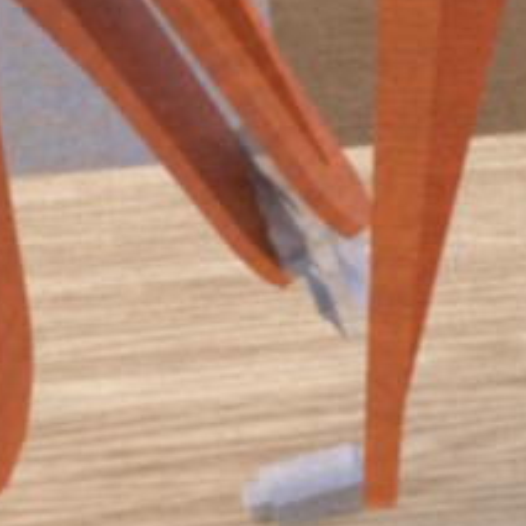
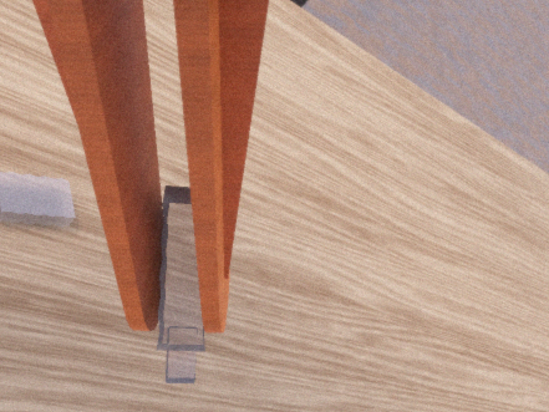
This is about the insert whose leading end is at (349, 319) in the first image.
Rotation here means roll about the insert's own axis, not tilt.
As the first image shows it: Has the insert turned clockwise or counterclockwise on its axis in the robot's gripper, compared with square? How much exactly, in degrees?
clockwise, 7°
